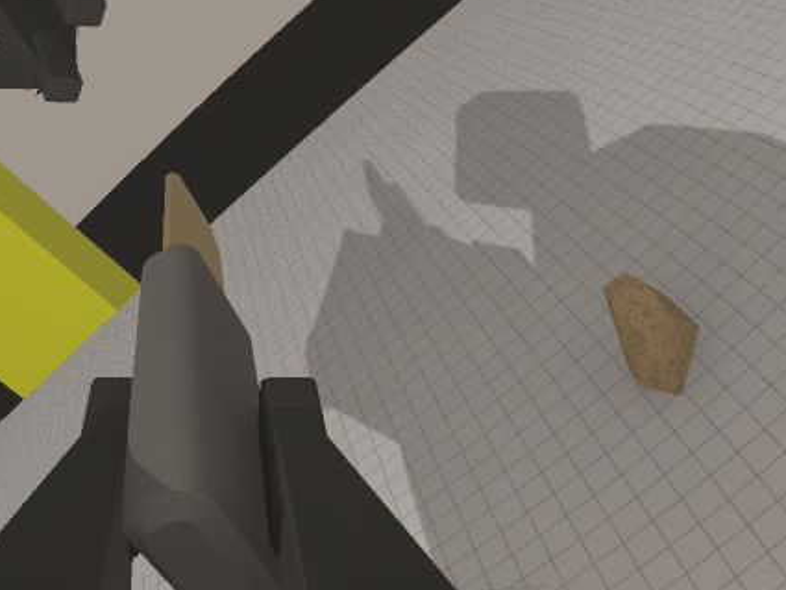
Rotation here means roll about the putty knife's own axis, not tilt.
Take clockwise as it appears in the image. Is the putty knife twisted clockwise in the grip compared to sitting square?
no
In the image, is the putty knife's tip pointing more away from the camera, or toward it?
away
